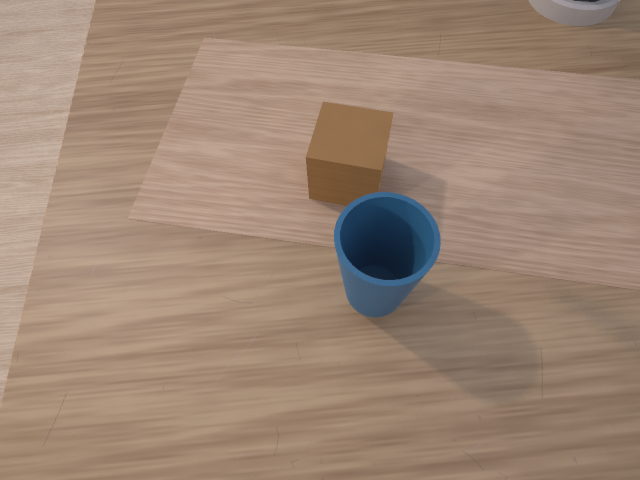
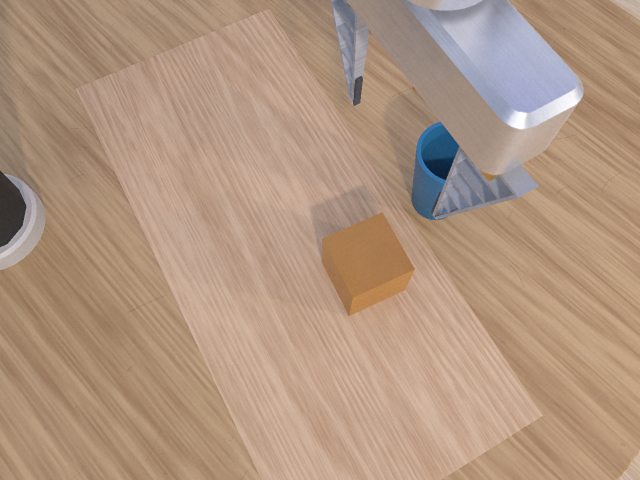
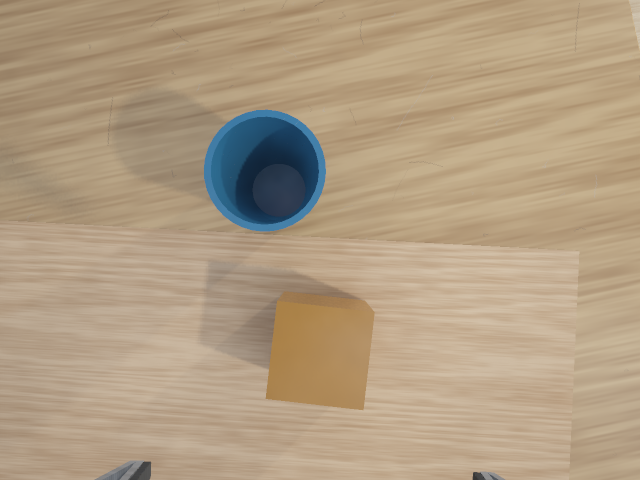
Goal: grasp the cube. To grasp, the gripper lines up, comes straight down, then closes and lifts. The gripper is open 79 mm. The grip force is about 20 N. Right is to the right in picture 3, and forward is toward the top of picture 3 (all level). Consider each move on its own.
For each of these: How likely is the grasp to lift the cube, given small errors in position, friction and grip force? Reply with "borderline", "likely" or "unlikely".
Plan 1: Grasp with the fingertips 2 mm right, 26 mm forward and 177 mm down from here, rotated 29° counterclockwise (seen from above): unlikely
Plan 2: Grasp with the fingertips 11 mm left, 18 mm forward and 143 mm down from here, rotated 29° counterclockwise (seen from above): unlikely
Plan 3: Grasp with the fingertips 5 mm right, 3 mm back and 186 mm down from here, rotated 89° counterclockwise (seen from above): likely
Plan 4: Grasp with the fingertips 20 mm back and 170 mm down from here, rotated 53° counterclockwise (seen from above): unlikely
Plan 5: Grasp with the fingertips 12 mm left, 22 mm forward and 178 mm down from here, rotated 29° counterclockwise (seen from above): unlikely
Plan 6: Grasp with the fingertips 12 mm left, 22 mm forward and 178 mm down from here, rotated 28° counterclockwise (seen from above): unlikely
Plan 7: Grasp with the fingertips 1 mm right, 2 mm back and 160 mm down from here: likely
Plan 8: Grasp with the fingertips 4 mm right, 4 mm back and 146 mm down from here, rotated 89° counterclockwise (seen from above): likely
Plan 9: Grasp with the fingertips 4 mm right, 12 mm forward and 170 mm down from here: likely
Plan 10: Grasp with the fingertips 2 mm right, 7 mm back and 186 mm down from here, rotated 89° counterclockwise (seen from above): likely
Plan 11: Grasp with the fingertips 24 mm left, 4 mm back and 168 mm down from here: unlikely
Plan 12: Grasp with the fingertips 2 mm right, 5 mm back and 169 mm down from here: likely
